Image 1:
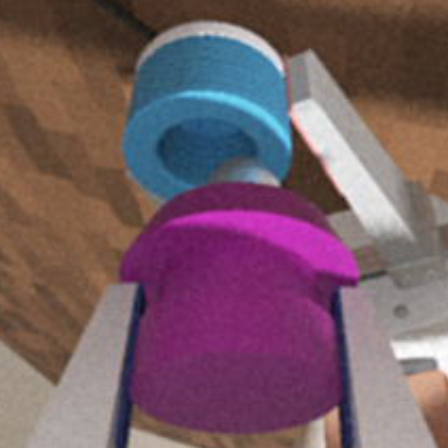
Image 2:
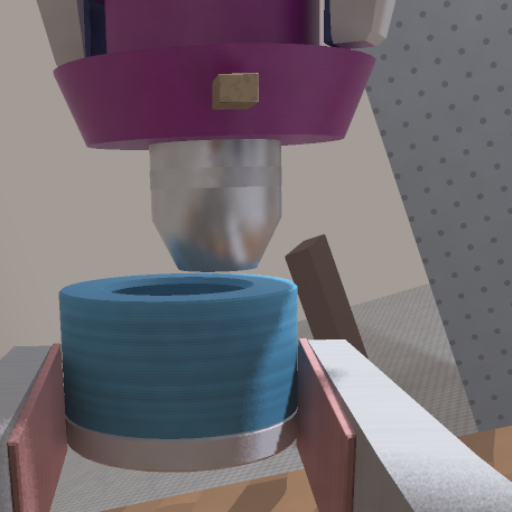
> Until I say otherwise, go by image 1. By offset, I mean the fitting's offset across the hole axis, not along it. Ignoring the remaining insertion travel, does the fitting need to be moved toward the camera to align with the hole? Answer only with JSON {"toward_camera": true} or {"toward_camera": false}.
{"toward_camera": true}

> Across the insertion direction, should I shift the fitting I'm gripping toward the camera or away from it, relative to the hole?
I should shift it toward the camera.

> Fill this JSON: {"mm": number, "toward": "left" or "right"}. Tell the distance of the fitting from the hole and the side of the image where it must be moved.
{"mm": 7.8, "toward": "left"}

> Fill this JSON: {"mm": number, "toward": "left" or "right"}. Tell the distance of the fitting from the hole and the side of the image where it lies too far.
{"mm": 7.8, "toward": "right"}

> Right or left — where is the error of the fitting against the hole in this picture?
Right
